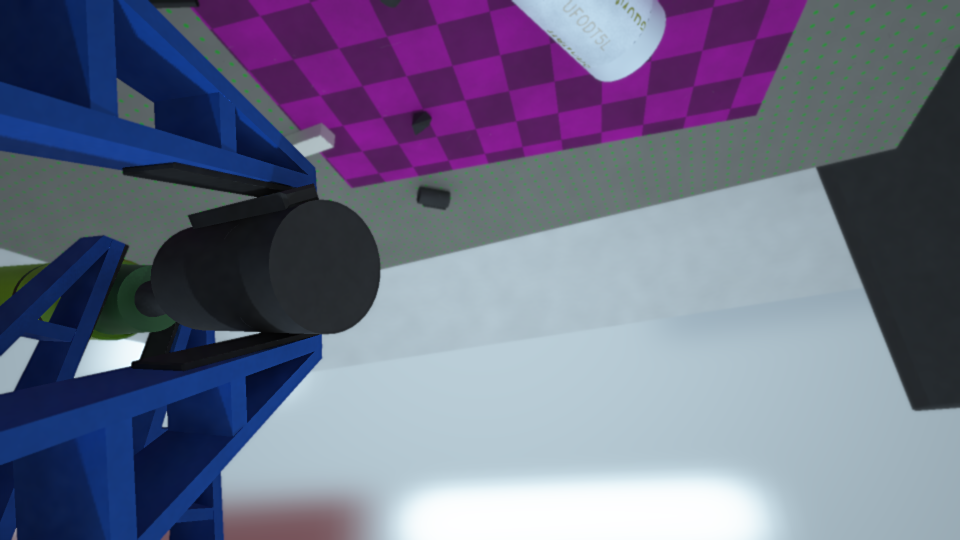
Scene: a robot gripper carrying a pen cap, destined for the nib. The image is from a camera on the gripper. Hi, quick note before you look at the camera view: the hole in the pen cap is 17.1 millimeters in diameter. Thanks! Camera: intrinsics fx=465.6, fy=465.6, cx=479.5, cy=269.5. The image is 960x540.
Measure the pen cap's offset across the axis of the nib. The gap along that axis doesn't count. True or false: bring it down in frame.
True
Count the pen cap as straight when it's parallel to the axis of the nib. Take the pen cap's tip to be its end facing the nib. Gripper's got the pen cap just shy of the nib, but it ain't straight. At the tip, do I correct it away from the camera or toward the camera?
Toward
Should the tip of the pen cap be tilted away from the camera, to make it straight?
No
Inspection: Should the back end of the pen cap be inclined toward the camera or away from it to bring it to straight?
The back end should be inclined 11° away from the camera.
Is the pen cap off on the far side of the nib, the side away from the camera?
No
